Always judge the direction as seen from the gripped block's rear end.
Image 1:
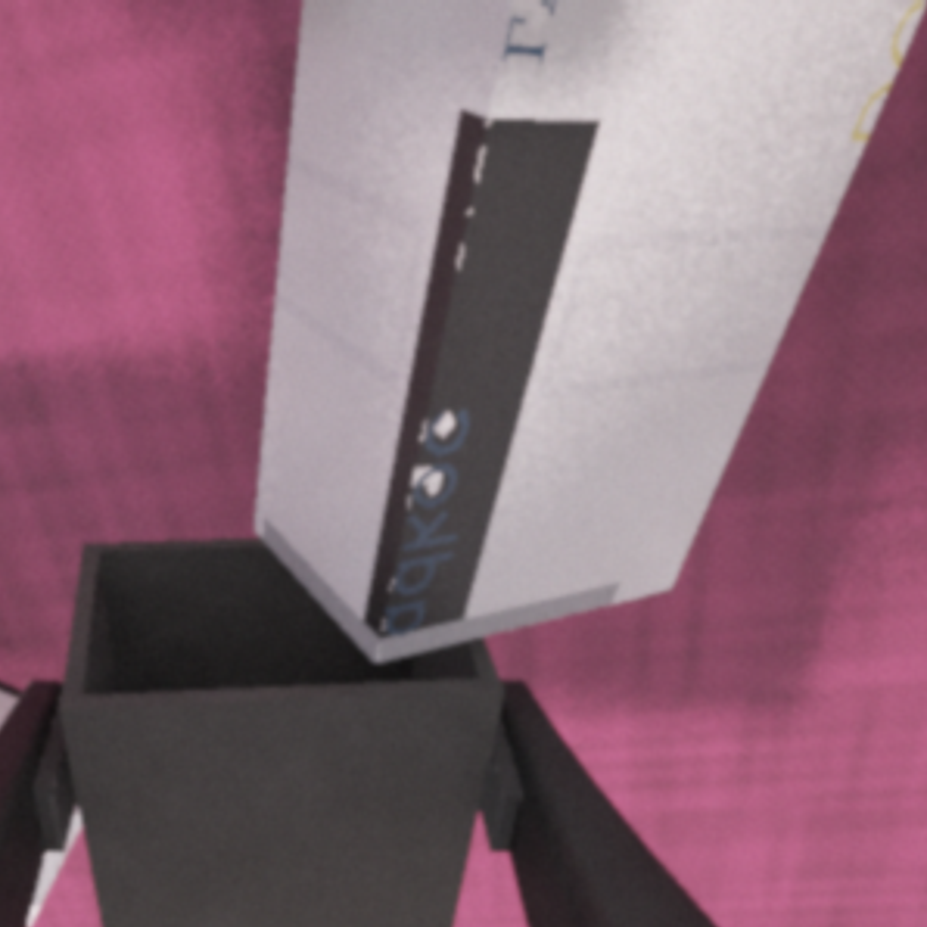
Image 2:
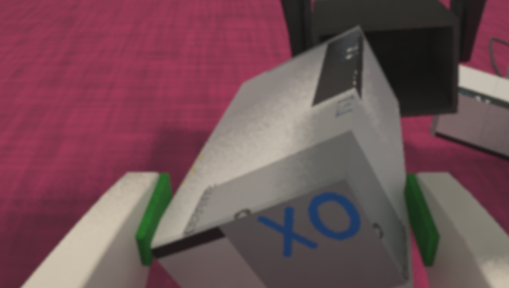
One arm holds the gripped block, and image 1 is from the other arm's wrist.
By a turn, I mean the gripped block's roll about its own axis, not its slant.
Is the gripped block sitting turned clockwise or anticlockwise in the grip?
Anticlockwise

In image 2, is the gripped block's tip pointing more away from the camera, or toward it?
Away
